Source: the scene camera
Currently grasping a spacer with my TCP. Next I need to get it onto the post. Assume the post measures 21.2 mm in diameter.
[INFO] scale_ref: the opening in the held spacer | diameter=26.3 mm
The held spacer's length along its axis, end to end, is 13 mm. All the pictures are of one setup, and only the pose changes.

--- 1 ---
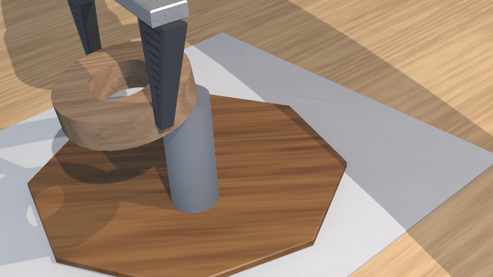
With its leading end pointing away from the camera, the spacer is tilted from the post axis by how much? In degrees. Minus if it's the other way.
3

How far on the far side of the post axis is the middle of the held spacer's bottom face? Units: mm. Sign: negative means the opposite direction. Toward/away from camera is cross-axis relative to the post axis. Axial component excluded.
-9.4

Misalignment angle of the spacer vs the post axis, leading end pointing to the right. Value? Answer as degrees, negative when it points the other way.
7

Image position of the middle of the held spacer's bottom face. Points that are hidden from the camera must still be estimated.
(129, 106)

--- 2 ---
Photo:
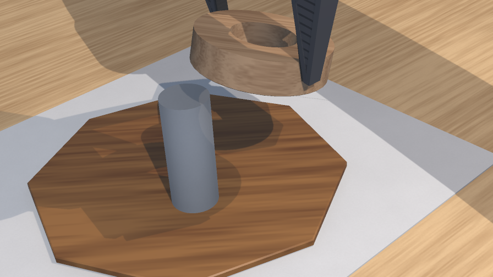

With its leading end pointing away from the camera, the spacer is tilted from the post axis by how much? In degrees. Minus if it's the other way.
-6

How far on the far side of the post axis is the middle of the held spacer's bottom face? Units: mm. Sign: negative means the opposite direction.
-8.3

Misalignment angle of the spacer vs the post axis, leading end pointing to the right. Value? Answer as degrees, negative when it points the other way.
-12

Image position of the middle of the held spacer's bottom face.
(258, 66)

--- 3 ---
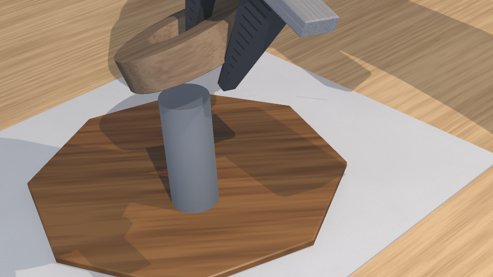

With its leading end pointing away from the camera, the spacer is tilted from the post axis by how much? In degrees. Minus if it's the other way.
-13

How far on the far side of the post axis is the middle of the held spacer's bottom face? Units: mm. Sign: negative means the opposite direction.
-10.5

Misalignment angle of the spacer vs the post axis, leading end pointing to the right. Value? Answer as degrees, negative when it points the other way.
20

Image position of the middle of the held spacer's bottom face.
(194, 57)

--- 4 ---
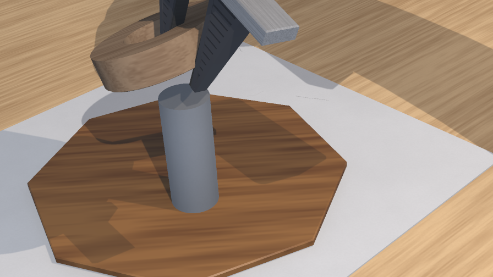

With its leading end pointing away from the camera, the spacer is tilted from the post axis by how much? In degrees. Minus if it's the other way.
-12

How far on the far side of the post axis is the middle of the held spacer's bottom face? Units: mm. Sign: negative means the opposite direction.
1.7

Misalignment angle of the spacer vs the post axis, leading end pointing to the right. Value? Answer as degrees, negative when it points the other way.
16

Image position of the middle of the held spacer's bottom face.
(167, 59)

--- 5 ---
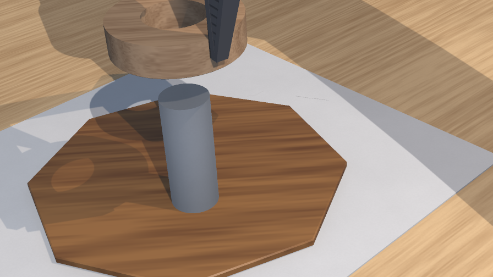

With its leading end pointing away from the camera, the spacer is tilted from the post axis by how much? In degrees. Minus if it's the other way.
0

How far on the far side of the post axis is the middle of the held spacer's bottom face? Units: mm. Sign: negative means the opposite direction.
0.0

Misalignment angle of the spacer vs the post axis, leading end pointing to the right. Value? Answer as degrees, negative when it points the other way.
0

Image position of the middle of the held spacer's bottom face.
(178, 45)

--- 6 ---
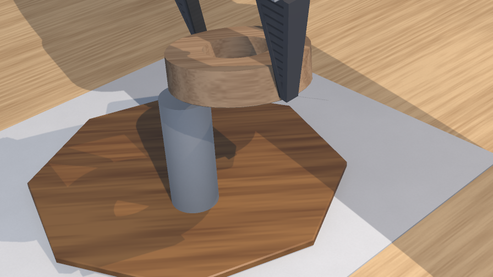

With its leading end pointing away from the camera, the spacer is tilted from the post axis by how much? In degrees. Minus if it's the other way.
-10

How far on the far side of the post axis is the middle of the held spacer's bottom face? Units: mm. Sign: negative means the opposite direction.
-19.8

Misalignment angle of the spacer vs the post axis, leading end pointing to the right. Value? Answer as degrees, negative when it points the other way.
0

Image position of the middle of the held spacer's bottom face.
(240, 80)

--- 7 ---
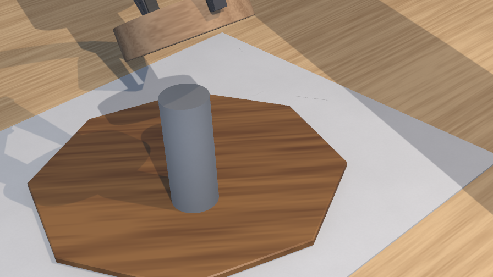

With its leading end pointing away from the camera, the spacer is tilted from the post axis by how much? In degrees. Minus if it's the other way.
-27

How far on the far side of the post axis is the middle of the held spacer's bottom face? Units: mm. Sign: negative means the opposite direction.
2.6

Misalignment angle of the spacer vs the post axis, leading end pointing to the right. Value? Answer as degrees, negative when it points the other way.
14

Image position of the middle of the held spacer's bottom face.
(190, 38)

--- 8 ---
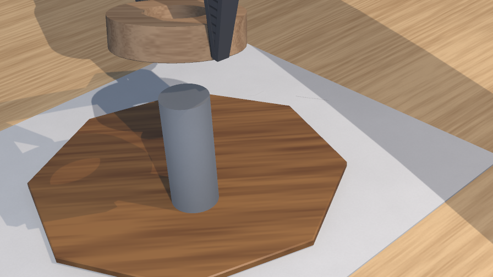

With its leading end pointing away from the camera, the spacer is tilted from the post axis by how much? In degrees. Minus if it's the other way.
-13

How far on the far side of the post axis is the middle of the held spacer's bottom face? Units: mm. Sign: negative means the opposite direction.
1.2

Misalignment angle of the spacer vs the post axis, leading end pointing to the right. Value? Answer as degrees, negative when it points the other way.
-4

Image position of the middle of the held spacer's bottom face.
(177, 45)
